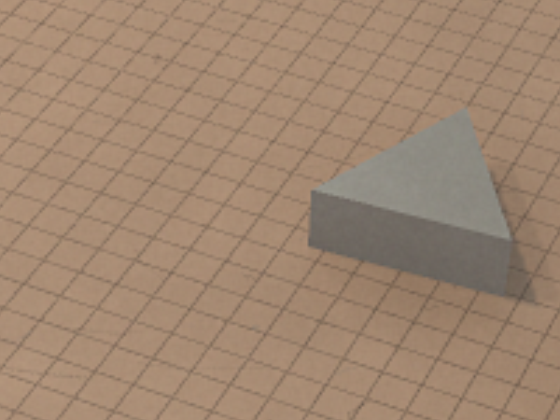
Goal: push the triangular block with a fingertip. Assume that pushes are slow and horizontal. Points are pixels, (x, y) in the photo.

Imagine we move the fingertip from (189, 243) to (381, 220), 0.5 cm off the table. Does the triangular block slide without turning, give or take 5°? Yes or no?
Yes
